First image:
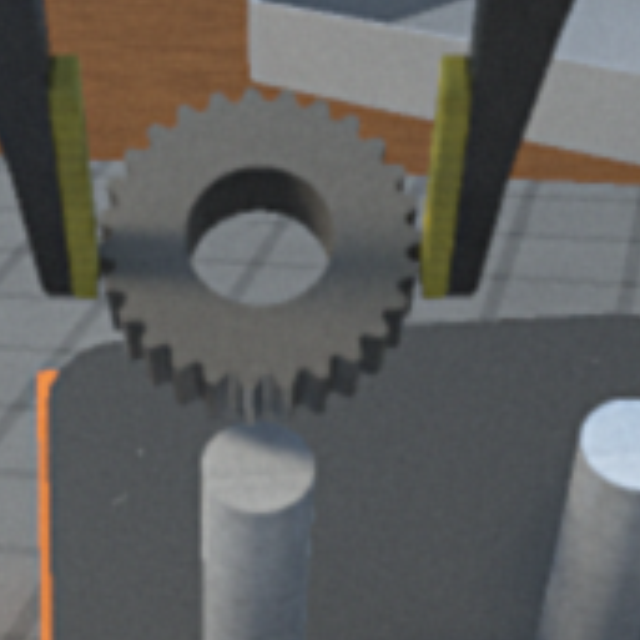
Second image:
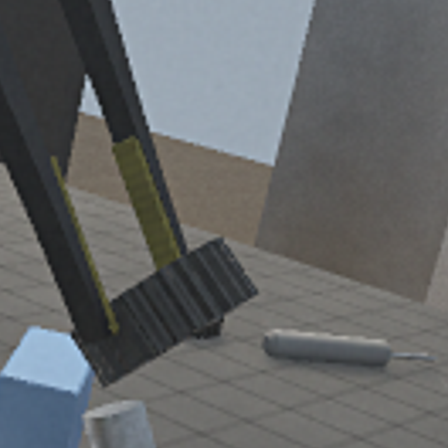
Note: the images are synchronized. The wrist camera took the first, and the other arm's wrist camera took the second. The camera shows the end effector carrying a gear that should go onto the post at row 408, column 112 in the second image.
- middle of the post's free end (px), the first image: [258, 466]
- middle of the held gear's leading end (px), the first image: [259, 277]
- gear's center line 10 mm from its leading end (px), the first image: [259, 236]
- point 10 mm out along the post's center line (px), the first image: [259, 397]
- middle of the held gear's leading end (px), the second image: [180, 341]
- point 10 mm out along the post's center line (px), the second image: [96, 350]
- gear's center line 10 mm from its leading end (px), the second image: [145, 287]
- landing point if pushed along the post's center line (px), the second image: [195, 395]
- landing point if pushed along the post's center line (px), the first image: [258, 339]
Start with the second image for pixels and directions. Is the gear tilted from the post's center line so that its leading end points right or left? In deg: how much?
18° right
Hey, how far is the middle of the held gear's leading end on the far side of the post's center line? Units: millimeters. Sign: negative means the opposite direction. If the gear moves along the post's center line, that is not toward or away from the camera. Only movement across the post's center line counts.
-6
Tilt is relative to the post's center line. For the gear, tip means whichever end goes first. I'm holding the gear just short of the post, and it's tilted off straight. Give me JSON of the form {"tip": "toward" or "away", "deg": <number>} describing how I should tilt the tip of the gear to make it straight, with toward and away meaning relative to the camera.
{"tip": "away", "deg": 10}
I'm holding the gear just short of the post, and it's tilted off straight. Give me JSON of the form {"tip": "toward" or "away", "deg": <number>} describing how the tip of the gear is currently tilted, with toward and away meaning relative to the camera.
{"tip": "toward", "deg": 10}
